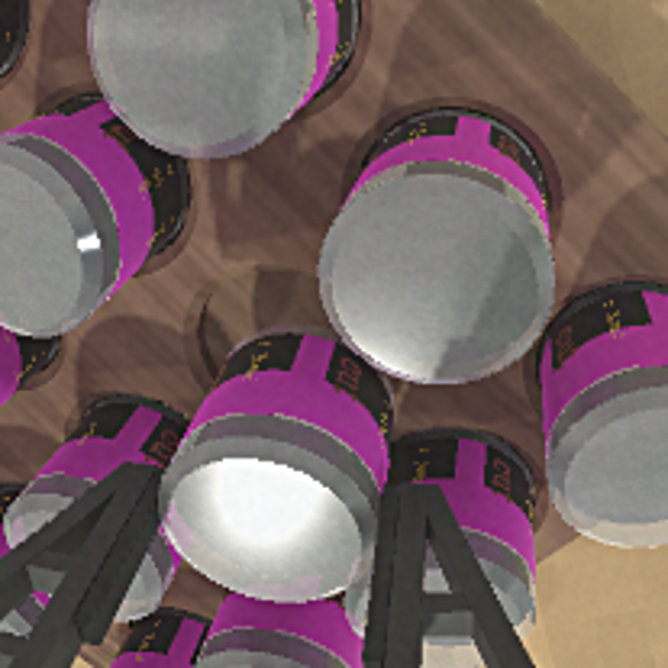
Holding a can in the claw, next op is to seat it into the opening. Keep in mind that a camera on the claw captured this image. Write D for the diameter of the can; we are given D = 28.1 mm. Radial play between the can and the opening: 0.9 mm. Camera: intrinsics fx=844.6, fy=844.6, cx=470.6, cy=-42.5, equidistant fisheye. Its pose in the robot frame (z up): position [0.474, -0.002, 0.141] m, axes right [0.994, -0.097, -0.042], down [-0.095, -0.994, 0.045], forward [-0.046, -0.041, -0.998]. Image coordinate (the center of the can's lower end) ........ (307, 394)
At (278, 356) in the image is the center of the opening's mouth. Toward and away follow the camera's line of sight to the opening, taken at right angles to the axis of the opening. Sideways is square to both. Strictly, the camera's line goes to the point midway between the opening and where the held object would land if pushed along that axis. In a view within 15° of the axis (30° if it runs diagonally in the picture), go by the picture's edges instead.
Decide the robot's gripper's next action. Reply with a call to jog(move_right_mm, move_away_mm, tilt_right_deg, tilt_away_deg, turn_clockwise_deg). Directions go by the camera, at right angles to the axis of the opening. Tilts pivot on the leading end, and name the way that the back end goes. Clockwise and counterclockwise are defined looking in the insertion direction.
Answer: jog(-6.9, -0.9, -3, 3, 0)

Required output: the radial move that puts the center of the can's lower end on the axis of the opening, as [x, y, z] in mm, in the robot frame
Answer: [-5.5, 4.3, 0.0]

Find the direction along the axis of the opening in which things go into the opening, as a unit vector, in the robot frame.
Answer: [0.00, 0.00, -1.00]

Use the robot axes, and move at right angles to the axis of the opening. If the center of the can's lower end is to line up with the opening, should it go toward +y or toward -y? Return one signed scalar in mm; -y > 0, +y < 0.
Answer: -4.3

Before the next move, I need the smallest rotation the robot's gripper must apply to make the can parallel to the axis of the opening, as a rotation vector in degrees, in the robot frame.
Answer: [1, -4, 0]

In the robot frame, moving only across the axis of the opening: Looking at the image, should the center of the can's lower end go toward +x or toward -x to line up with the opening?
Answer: -x

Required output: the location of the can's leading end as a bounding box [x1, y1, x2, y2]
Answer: [234, 329, 382, 454]

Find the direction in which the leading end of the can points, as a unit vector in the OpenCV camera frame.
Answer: [-0.02, -0.02, 1.00]

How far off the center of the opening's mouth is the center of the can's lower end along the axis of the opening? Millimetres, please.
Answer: 5.5 mm

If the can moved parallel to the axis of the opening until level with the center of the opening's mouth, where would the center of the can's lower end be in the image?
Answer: (314, 378)

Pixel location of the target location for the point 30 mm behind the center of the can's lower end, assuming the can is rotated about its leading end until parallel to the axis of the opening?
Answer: (259, 508)
